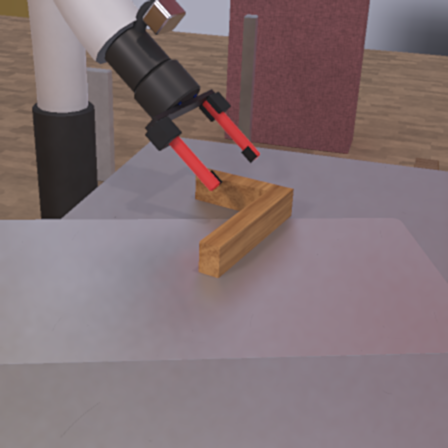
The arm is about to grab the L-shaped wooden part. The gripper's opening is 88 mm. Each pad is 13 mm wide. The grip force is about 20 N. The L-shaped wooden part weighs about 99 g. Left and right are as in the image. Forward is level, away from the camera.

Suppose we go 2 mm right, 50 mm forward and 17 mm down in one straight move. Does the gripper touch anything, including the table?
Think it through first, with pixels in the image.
Path of the gripper's tip: [237, 172] to [237, 169]
Height above the table: 41 mm to 25 mm
After 44 mm, a finger hits the L-shaped wooden part at [222, 179].
Answer: Yes.
